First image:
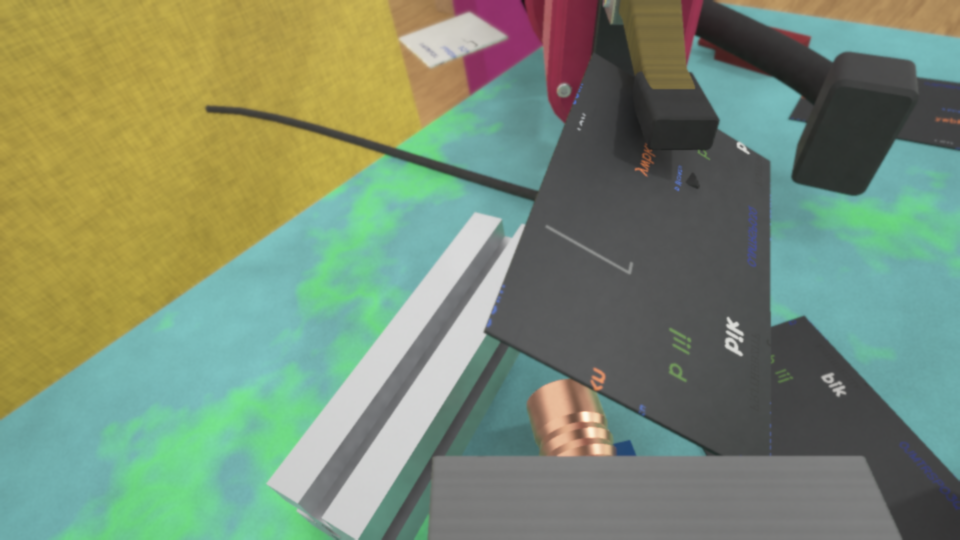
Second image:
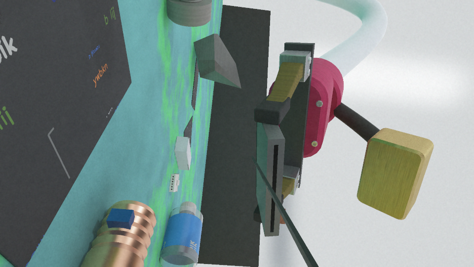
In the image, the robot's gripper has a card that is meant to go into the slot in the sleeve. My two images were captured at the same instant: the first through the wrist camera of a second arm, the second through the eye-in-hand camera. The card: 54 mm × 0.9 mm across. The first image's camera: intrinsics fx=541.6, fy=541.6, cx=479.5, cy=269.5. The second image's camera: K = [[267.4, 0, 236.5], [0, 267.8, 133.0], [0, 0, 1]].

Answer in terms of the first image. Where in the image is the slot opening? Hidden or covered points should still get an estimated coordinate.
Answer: (641, 466)
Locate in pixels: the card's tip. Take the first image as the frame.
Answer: (631, 410)
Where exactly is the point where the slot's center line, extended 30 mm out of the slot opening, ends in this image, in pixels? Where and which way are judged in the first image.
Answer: (611, 304)
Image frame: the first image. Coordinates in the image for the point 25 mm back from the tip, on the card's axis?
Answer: (651, 291)
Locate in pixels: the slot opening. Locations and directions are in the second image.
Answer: (273, 192)
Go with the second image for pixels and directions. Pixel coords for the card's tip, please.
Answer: (276, 204)
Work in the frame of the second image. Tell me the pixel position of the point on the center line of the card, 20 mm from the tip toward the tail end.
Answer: (287, 224)
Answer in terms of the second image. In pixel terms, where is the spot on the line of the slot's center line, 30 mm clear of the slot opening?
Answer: (287, 239)
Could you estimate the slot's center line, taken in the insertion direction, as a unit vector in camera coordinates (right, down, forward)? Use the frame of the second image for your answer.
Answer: [-0.07, -0.44, 0.89]
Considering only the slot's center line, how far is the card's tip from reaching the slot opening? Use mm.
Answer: 9 mm
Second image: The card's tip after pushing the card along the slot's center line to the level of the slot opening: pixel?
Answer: (273, 192)
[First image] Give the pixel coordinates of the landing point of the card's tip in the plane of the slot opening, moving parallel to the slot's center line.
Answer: (642, 467)
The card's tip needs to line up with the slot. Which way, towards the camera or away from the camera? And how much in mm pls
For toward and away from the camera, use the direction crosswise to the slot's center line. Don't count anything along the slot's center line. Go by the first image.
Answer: 0 mm
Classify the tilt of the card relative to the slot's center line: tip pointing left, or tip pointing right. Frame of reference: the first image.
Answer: Left
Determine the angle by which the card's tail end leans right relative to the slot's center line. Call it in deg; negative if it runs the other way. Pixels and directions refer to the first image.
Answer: +18
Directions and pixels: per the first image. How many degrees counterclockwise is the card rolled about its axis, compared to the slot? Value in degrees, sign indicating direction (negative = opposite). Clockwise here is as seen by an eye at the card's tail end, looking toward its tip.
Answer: +24
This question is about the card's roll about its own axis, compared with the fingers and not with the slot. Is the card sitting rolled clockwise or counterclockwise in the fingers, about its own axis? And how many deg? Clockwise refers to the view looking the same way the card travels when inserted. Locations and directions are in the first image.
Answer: 27° counterclockwise
